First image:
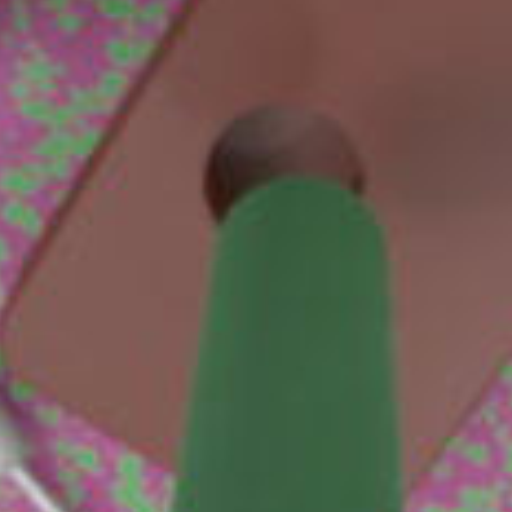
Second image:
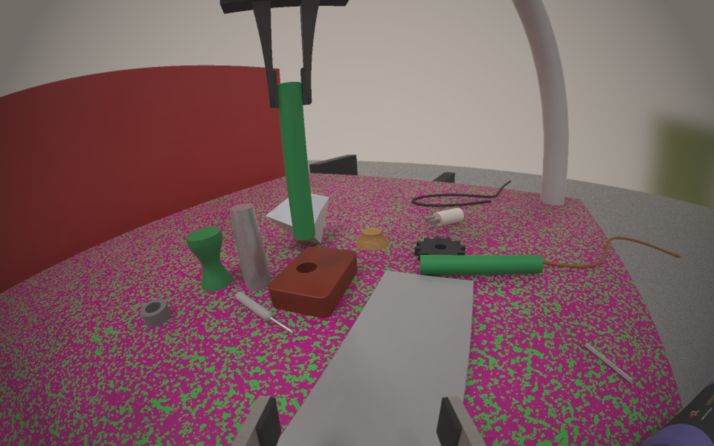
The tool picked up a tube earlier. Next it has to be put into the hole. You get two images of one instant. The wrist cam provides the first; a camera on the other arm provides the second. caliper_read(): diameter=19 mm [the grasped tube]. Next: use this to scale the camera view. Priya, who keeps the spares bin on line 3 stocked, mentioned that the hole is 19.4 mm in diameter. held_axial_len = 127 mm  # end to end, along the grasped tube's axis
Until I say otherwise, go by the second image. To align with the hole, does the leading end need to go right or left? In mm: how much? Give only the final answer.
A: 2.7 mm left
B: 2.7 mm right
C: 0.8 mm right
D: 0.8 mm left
A

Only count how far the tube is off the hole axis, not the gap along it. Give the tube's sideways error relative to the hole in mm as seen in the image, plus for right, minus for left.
+2.7 mm

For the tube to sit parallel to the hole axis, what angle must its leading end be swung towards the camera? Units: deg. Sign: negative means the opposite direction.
0
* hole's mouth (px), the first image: [283, 183]
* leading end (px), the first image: [301, 262]
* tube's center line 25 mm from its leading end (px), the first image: [297, 338]
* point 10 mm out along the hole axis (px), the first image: [281, 206]
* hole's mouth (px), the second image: [306, 267]
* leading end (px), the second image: [304, 235]
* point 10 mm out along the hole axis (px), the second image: [305, 257]
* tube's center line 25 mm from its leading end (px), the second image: [301, 208]
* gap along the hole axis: 31.3 mm
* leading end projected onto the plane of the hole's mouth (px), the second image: [309, 267]
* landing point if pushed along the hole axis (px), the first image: [305, 185]

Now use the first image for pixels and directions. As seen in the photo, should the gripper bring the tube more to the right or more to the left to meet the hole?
It should bring it more to the left.

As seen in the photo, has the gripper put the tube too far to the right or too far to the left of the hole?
It has put it too far to the right.
